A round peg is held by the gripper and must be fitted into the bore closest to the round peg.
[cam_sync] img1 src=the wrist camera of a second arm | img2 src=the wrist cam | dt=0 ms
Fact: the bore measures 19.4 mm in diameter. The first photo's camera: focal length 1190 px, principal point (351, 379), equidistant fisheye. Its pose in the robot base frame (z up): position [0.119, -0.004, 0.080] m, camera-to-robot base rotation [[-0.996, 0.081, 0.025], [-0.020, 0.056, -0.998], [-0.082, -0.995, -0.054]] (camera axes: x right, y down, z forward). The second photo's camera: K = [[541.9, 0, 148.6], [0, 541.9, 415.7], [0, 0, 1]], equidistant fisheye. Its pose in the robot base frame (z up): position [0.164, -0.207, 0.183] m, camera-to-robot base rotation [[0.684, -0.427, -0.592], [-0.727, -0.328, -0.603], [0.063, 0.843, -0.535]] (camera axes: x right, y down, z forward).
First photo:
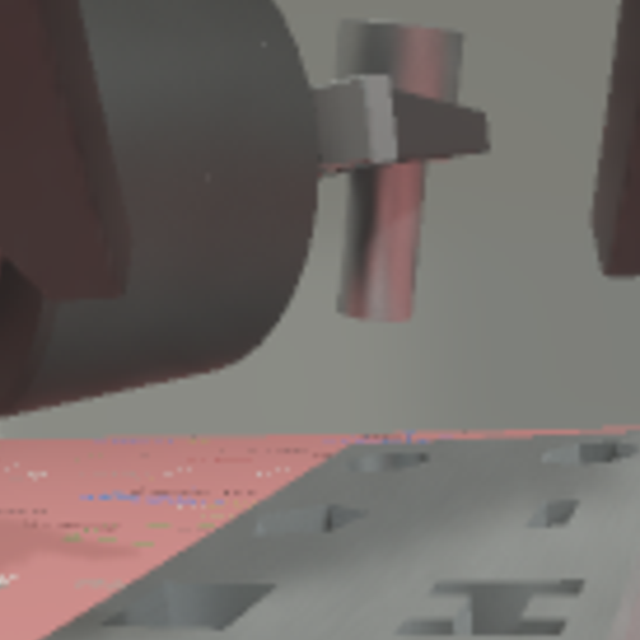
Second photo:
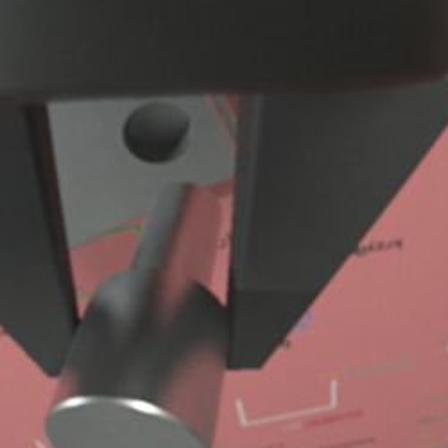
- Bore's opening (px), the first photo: (386, 461)
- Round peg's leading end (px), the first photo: (374, 313)
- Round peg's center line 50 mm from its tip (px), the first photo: (395, 90)
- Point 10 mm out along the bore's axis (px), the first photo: (381, 417)
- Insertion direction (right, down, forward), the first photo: [0.11, 0.99, 0.13]
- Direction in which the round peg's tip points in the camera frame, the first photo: [-0.09, 0.96, 0.25]
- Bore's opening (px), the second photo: (157, 133)
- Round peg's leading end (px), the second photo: (186, 212)
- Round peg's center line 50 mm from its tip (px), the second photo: (143, 379)
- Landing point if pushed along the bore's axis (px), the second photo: (177, 153)
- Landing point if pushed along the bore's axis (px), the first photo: (389, 453)
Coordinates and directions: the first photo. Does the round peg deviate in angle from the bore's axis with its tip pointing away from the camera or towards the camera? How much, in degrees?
Away, 7 degrees
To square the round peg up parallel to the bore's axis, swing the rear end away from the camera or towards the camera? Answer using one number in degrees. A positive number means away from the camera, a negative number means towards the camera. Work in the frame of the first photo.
7
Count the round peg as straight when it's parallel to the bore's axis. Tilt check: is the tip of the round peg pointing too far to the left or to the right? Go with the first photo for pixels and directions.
left
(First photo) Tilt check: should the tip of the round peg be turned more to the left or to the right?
right
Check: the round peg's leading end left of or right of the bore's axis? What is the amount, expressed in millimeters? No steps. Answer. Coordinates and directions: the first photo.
Right, 0.8 mm
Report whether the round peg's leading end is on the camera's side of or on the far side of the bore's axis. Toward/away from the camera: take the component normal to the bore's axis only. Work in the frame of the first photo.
Far side
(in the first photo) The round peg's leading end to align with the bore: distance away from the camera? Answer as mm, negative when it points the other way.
-8.5
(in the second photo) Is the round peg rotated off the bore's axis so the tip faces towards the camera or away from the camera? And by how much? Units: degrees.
Towards, 2 degrees
